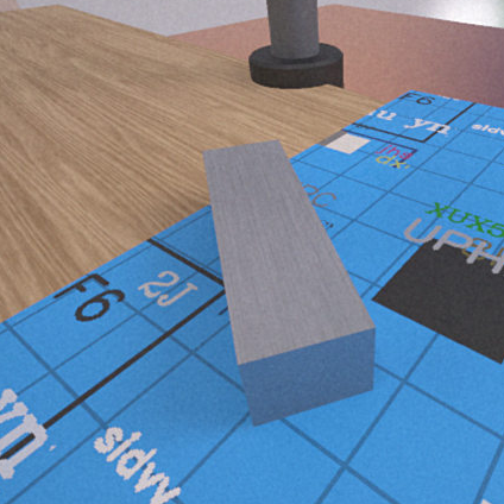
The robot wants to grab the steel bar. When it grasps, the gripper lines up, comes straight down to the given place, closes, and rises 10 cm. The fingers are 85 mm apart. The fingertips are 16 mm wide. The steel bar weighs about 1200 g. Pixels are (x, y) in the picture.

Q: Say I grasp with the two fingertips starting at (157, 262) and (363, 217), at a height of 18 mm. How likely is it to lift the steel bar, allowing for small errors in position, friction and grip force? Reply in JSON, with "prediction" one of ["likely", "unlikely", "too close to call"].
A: {"prediction": "likely"}
